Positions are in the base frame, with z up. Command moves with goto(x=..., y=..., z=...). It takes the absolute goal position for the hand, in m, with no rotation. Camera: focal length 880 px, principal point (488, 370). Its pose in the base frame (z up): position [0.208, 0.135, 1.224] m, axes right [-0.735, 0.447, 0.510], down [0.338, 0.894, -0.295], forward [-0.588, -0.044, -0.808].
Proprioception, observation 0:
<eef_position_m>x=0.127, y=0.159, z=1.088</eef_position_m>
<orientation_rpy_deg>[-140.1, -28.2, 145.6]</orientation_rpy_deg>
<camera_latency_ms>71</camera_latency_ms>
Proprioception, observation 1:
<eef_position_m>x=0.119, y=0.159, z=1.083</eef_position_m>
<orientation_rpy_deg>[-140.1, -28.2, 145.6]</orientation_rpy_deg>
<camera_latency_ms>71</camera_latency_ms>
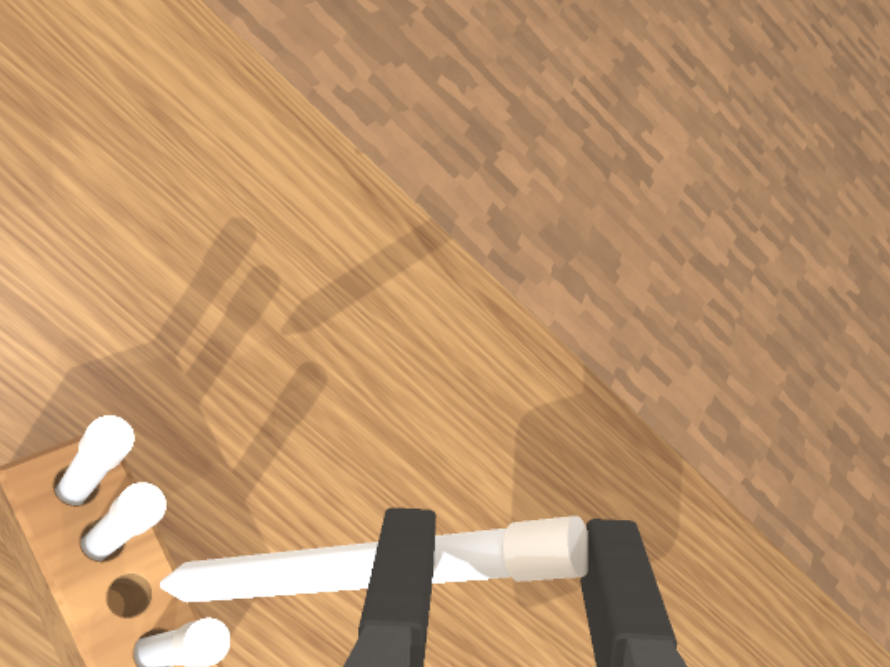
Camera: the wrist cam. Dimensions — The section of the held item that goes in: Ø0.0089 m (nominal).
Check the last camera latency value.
71 ms

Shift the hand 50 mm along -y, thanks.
goto(x=0.119, y=0.109, z=1.083)

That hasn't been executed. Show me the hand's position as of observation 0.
x=0.127, y=0.159, z=1.088

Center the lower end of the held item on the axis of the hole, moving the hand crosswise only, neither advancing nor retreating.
goto(x=0.115, y=0.158, z=1.083)
